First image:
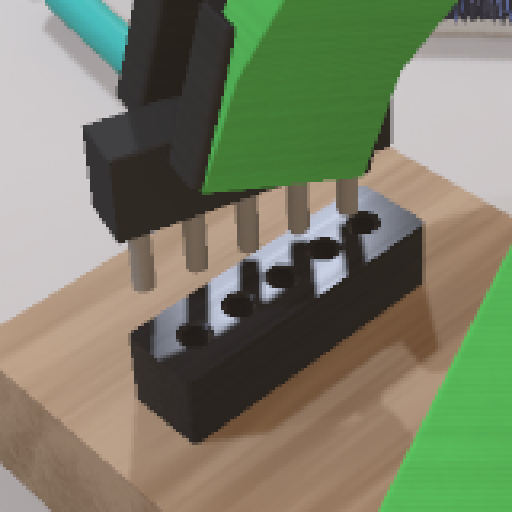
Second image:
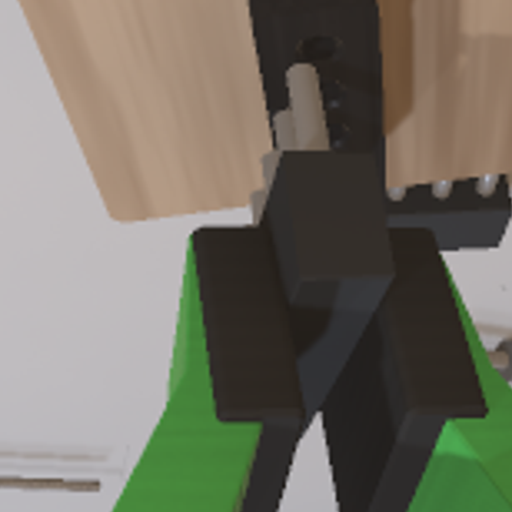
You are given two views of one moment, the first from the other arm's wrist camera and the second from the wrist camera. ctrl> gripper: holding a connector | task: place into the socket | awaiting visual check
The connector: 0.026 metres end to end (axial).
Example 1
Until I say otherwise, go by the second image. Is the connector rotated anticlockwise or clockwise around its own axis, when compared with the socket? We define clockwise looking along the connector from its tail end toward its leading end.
Clockwise
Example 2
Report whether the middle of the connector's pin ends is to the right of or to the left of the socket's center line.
Left
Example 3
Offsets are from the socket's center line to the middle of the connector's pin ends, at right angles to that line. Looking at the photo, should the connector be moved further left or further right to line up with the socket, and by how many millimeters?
Further right, 6.5 mm
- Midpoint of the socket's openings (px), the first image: (282, 276)
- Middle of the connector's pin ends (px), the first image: (248, 246)
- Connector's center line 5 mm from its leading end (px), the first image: (247, 218)
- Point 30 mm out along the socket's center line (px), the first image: (272, 99)
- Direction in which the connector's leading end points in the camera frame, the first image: [0.02, 0.83, 0.55]
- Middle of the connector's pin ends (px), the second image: (274, 158)
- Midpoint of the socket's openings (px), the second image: (328, 136)
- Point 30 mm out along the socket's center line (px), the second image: (362, 382)
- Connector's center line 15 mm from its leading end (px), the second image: (290, 276)
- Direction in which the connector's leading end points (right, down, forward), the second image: [-0.01, -0.89, 0.45]
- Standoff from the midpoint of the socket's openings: 1.8 mm
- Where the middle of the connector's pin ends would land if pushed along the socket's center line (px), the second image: (273, 145)
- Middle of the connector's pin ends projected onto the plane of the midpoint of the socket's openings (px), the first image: (249, 255)
